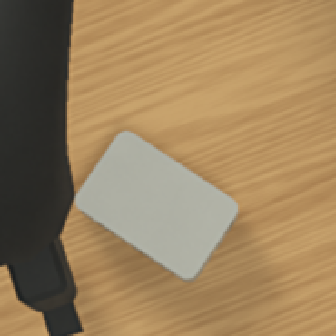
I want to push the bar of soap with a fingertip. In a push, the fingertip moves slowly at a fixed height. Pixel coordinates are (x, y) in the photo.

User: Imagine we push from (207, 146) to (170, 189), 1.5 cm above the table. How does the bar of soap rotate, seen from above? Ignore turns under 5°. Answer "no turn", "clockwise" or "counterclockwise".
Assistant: no turn
